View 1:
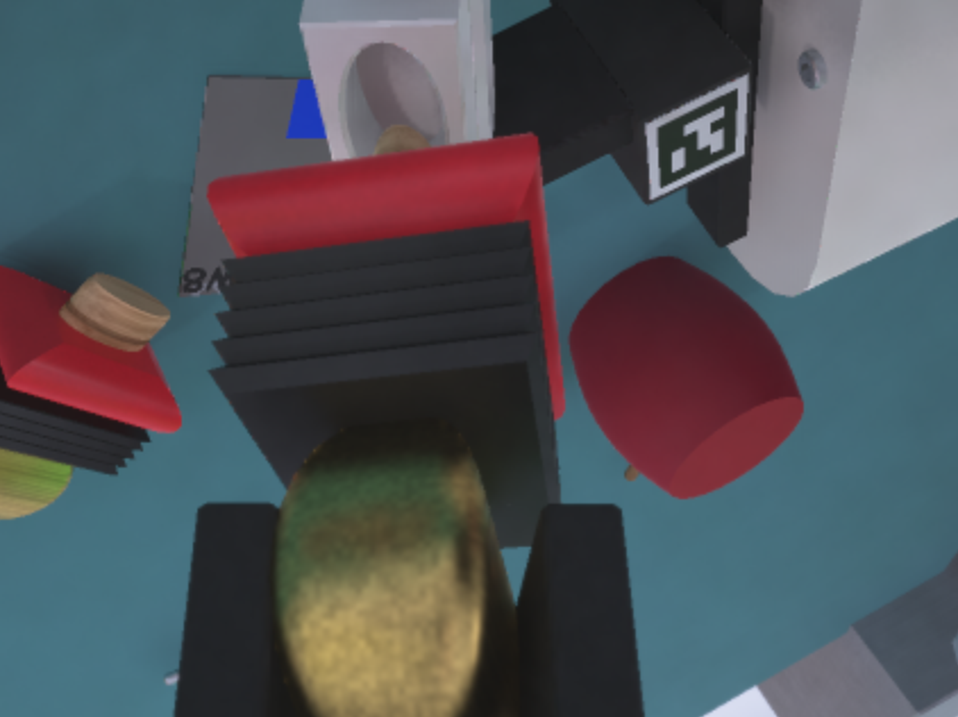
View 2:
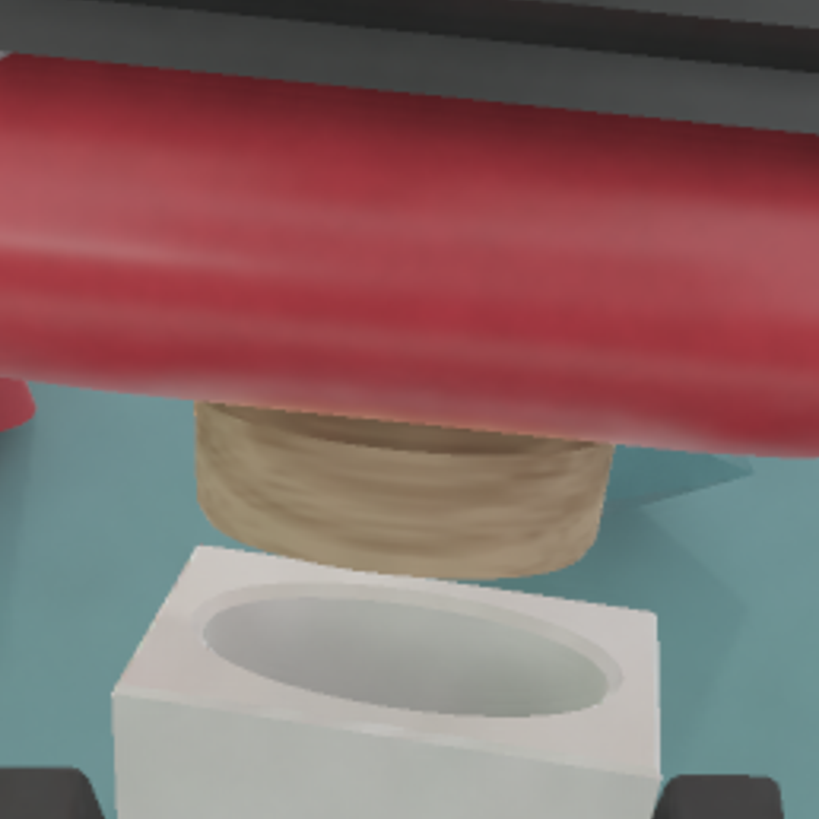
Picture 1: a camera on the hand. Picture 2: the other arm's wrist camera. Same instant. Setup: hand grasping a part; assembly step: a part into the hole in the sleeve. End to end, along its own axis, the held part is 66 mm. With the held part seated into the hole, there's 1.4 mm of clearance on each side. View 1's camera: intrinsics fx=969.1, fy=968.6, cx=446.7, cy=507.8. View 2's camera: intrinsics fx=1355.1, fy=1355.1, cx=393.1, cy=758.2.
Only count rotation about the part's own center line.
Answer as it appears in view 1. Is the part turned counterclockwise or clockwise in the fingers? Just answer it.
counterclockwise
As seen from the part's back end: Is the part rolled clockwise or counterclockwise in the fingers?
counterclockwise
